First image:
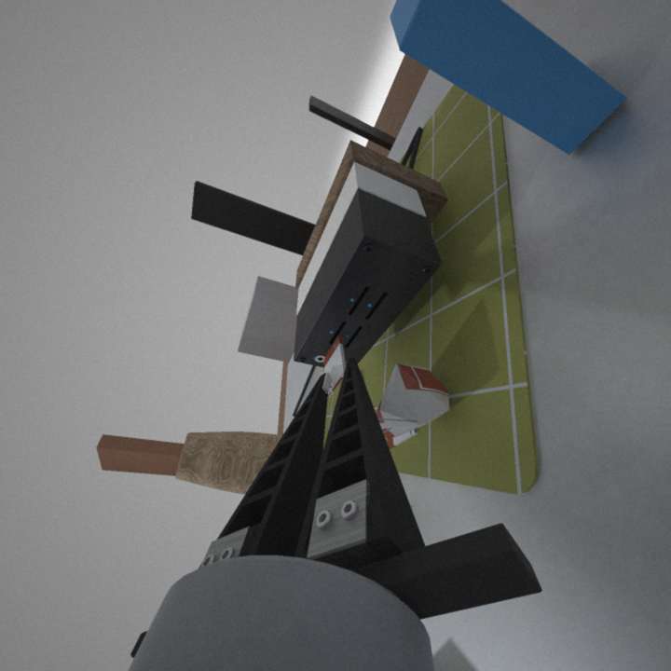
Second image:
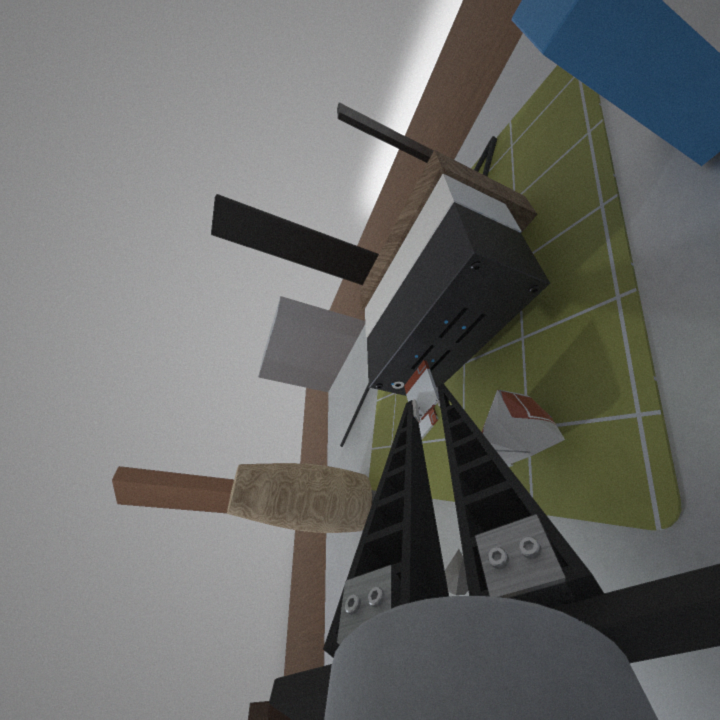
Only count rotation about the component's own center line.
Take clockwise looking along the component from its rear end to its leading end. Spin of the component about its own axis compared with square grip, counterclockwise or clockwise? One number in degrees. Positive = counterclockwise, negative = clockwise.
30

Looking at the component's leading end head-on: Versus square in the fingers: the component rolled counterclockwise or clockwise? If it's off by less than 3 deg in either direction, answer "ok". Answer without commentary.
clockwise

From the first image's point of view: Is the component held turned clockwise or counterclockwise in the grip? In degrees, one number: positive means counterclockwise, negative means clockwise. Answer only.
30
